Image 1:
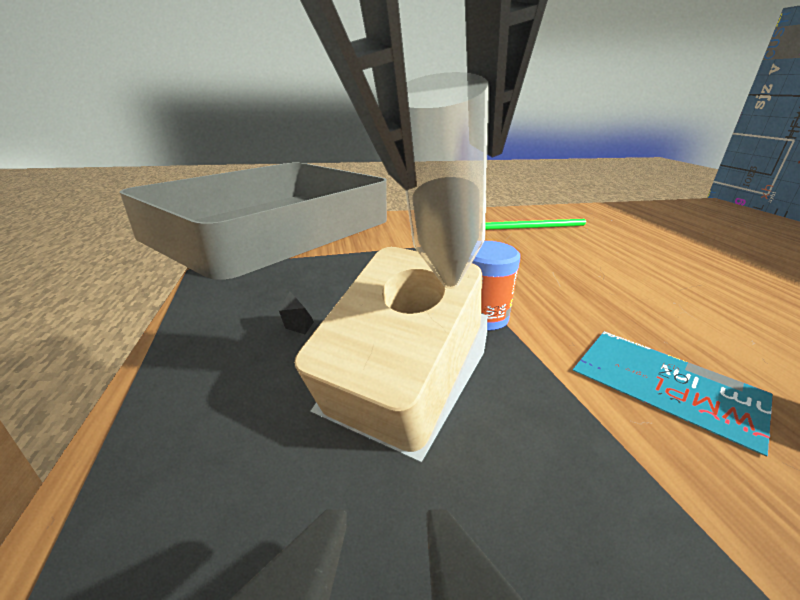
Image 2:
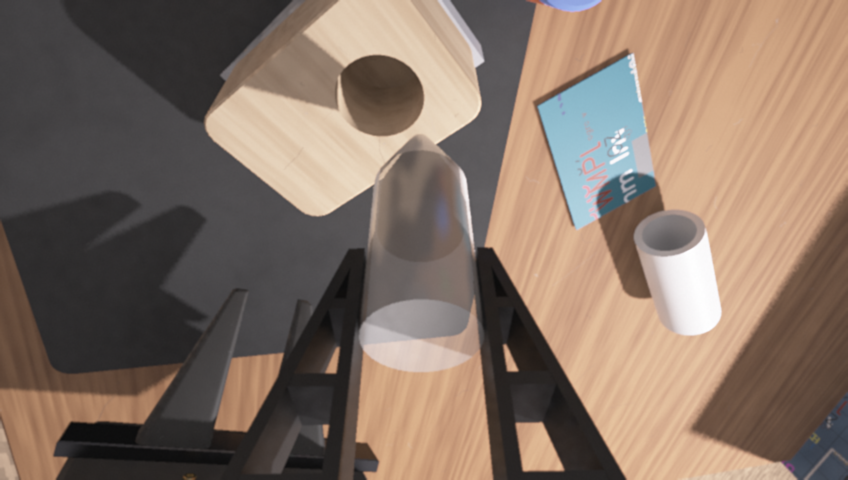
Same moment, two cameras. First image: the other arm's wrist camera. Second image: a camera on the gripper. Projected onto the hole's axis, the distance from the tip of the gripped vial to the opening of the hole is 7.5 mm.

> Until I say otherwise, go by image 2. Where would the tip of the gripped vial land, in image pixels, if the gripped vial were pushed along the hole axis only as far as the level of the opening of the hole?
[419, 130]
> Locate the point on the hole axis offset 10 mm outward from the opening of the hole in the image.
[378, 113]
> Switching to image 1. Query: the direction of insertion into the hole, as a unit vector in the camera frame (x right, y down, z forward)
[0.14, 0.69, 0.71]
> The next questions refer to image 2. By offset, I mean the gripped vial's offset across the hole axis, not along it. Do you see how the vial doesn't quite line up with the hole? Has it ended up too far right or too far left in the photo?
It's ended up too far right.
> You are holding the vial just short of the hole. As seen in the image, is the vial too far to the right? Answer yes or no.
Yes
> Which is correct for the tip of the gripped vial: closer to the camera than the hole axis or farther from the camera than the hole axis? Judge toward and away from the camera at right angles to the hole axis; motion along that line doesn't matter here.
farther
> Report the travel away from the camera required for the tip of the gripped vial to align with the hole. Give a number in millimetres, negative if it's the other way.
-11.8
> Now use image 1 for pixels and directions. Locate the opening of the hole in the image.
[413, 290]
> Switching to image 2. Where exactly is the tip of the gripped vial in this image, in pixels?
[419, 142]
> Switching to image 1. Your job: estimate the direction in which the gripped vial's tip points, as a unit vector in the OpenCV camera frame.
[0.14, 0.69, 0.71]
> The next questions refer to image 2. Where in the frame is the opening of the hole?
[379, 98]
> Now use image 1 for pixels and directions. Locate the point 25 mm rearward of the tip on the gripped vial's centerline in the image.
[448, 238]
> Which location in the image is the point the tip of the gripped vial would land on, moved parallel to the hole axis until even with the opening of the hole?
[451, 295]
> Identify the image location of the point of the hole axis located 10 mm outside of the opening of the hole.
[410, 274]
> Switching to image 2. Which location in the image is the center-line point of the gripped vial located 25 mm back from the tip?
[420, 187]
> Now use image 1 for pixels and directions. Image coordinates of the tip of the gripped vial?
[451, 283]
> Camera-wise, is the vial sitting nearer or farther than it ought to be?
nearer
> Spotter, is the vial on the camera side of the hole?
Yes
